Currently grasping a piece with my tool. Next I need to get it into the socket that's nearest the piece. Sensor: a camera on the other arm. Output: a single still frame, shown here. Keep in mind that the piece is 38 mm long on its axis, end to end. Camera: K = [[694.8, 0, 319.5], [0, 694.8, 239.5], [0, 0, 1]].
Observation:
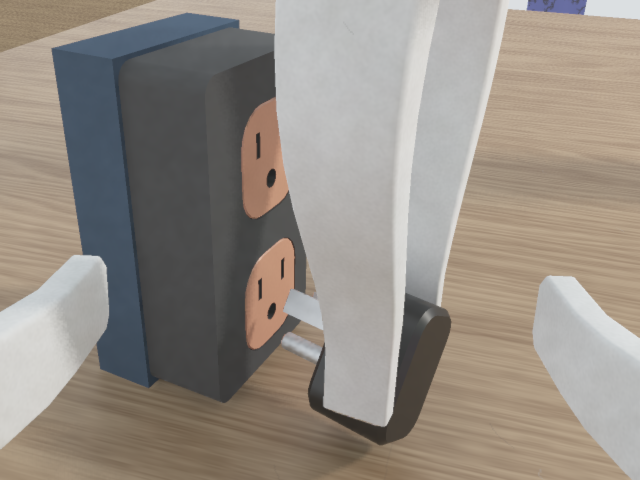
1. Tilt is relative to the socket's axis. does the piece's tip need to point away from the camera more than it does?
no
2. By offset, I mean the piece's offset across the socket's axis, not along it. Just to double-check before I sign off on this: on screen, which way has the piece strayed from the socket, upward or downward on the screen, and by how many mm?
Downward, 4.8 mm
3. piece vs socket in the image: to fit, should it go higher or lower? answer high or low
high
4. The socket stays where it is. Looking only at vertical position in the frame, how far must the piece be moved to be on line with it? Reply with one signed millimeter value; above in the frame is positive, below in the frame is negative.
+4.8 mm
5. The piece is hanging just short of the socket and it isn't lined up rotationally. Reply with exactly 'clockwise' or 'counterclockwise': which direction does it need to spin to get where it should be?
counterclockwise
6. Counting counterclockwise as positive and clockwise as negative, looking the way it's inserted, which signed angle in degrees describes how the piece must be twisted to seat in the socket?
31°
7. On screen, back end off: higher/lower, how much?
Lower, 6°
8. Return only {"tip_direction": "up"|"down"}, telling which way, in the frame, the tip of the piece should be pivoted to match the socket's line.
{"tip_direction": "down"}
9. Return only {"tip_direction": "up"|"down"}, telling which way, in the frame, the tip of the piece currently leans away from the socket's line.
{"tip_direction": "up"}
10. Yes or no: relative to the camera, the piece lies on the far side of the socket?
No
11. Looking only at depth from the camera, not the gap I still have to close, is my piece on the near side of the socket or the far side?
It's on the near side.
